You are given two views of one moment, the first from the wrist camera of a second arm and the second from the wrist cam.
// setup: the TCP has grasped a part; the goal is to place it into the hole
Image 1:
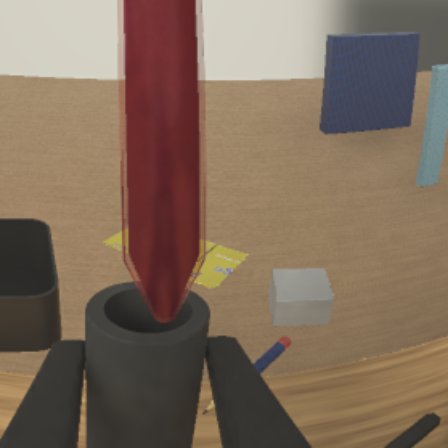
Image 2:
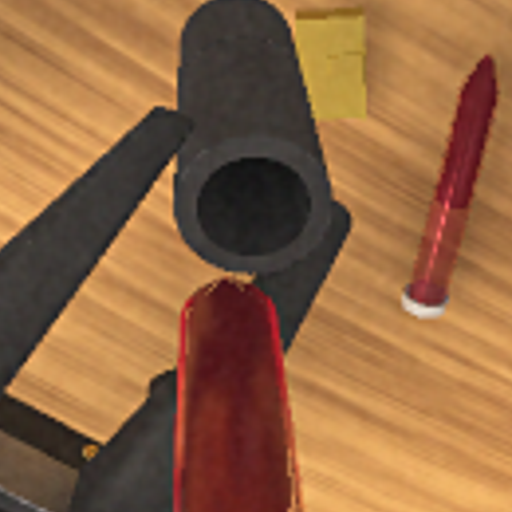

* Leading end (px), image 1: [164, 317]
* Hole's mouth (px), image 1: [148, 308]
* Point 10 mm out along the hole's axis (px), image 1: [150, 270]
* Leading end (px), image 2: [226, 286]
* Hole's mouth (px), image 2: [253, 207]
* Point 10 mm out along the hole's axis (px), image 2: [256, 236]
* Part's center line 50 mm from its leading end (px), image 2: [235, 452]
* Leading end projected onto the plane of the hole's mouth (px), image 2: [225, 268]
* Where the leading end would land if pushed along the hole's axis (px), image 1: [162, 341]

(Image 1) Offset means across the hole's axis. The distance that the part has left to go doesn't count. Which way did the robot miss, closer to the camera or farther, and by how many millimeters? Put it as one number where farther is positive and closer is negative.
-11.9 mm

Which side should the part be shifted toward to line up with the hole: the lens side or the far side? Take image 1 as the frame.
the far side

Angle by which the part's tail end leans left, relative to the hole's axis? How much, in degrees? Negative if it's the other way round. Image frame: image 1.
+3

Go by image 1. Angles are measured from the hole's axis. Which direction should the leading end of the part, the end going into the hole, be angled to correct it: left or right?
left

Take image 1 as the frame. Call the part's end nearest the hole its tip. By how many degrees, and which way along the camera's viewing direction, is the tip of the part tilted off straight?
4° toward the camera

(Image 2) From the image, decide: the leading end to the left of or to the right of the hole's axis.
Left

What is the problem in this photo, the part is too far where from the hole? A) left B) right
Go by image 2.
A
